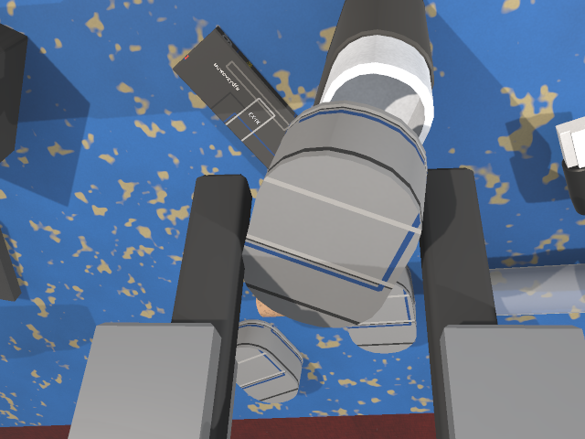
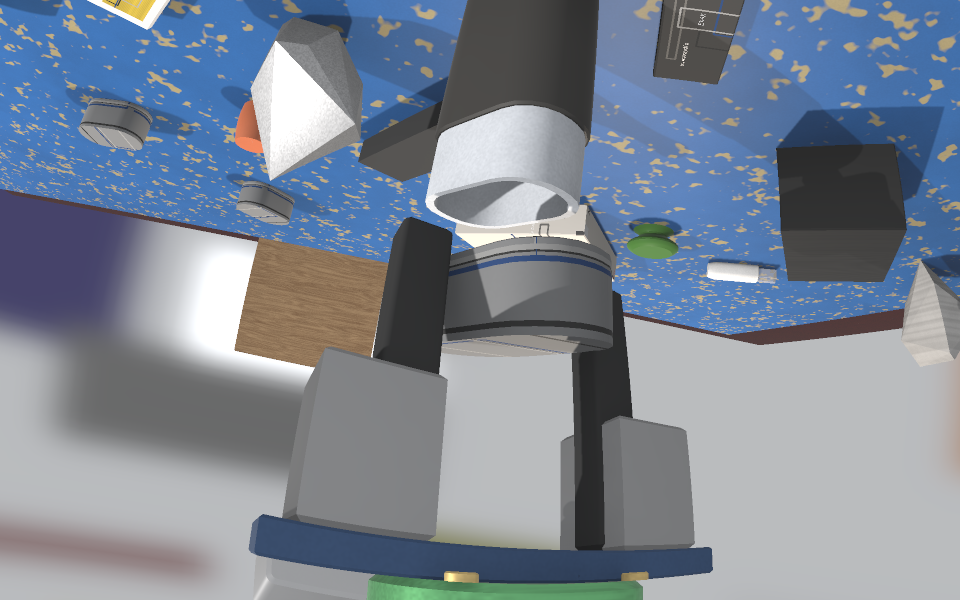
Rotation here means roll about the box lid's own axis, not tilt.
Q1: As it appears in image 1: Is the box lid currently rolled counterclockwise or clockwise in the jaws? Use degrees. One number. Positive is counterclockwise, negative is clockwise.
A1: -18.7
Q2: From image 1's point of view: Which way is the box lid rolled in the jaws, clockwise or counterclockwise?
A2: Clockwise
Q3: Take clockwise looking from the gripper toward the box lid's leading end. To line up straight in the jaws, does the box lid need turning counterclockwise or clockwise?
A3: Counterclockwise
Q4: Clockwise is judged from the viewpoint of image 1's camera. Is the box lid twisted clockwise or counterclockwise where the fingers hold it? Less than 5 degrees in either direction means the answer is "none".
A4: Clockwise
